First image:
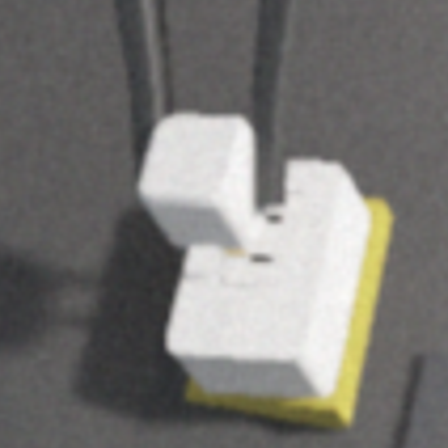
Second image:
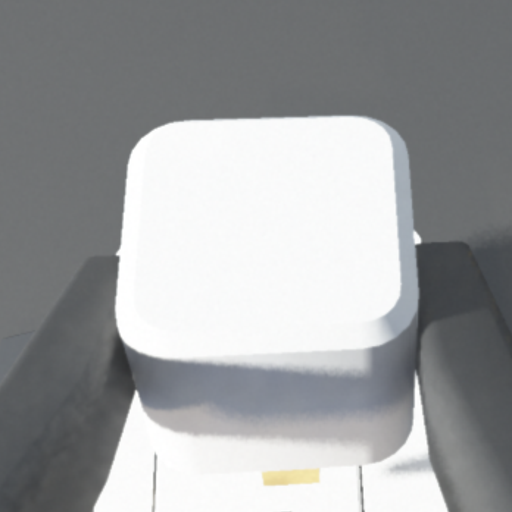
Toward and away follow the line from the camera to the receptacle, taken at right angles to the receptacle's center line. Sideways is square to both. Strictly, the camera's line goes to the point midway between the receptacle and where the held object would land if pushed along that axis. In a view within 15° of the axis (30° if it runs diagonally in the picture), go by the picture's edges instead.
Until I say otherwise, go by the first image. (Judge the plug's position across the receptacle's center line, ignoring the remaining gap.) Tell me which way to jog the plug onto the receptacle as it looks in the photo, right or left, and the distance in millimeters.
Right, 5 millimeters
